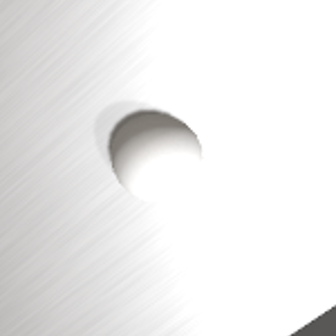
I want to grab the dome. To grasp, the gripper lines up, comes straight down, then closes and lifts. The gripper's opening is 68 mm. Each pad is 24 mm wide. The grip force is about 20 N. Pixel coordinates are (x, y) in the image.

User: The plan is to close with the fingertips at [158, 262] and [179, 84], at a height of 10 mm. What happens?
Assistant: It slips out of the fingers as they lift.
